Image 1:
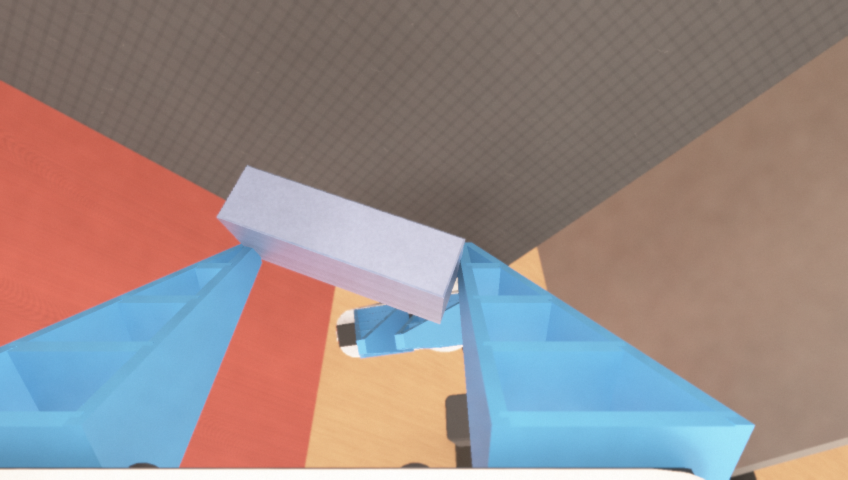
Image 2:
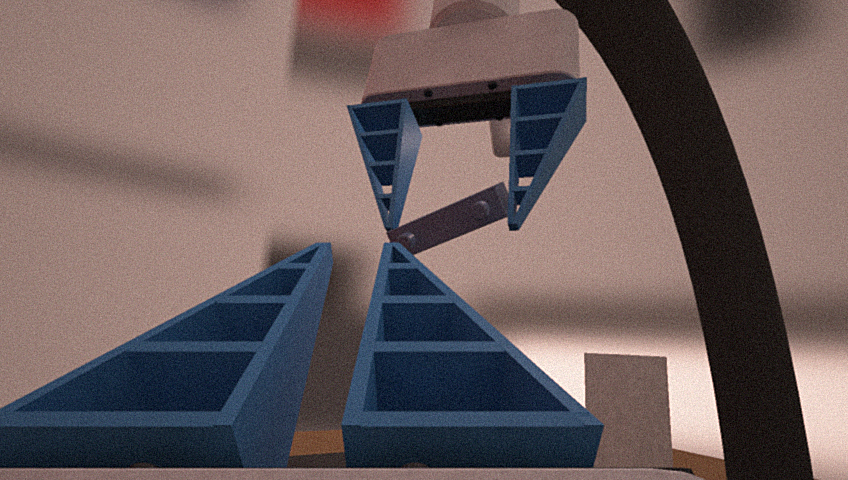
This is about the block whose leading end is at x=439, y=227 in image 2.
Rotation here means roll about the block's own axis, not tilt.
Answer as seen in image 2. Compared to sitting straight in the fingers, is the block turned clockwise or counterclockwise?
Counterclockwise

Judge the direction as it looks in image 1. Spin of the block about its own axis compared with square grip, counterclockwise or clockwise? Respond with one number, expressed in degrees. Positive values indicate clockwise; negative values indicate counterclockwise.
20

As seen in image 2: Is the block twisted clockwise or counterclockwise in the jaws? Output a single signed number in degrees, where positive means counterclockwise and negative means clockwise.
20
